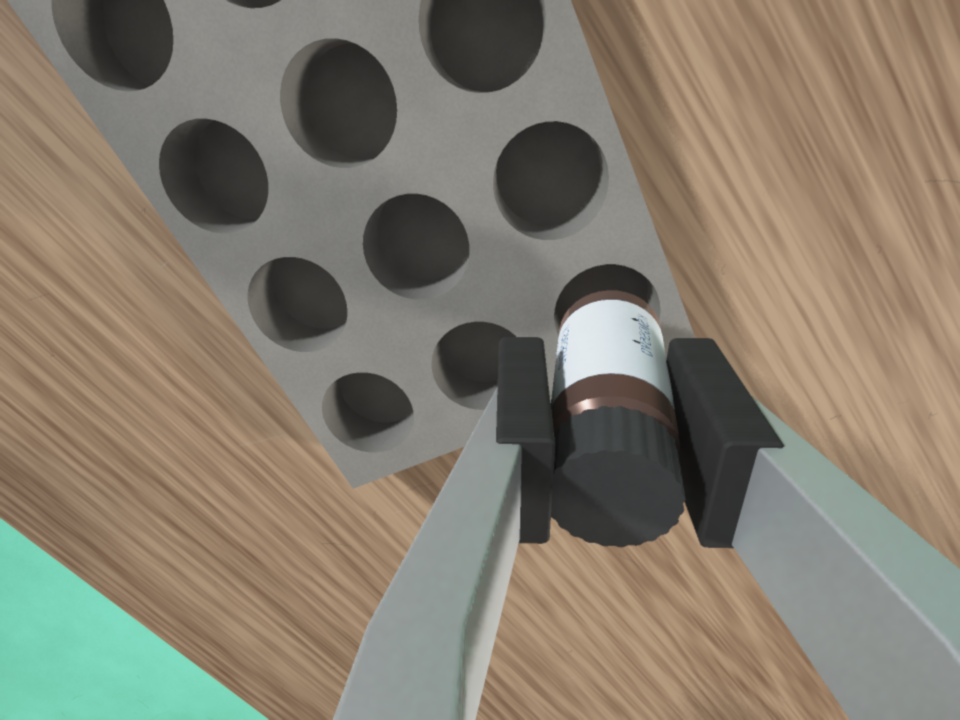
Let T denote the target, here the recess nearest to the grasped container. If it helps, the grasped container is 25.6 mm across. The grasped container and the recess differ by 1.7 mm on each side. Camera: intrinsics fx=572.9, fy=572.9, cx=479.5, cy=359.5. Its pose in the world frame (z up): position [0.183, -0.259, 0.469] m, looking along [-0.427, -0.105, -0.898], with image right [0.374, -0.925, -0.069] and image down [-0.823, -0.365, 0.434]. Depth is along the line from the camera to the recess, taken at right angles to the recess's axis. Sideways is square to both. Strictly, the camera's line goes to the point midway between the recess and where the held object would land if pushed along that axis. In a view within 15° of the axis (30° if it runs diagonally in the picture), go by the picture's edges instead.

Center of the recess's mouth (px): x=606, y=315
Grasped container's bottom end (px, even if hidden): x=609, y=331
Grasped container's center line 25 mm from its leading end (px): x=610, y=387
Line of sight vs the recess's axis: 22.7°
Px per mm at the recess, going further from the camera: 3.3
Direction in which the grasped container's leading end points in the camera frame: [0.17, -0.55, 0.82]
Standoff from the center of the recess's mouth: 10.0 mm
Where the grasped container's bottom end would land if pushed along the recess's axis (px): x=604, y=317
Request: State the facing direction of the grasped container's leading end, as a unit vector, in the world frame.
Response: [0.17, -0.05, -0.98]
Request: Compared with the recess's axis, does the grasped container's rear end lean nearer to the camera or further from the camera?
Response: Further
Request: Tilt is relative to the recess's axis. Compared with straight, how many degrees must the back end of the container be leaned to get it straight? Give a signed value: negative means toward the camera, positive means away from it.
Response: -5.1°
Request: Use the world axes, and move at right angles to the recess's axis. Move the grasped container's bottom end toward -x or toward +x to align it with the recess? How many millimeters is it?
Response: 0.8 mm +x
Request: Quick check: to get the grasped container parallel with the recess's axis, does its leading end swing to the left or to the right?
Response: Left
